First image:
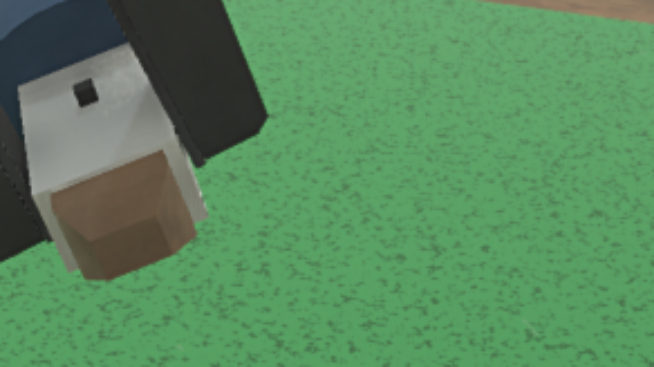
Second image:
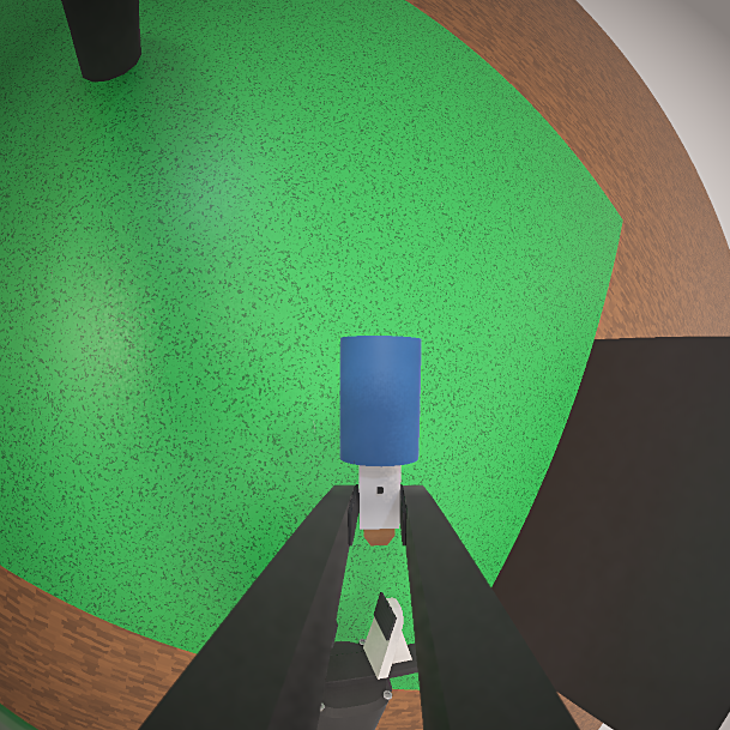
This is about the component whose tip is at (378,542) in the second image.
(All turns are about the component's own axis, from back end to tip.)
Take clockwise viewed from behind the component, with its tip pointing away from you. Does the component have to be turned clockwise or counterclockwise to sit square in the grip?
Clockwise
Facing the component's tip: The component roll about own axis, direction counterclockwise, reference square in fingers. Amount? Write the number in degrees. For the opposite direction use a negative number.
-5
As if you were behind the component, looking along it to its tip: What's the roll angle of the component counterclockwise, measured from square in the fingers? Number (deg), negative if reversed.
5
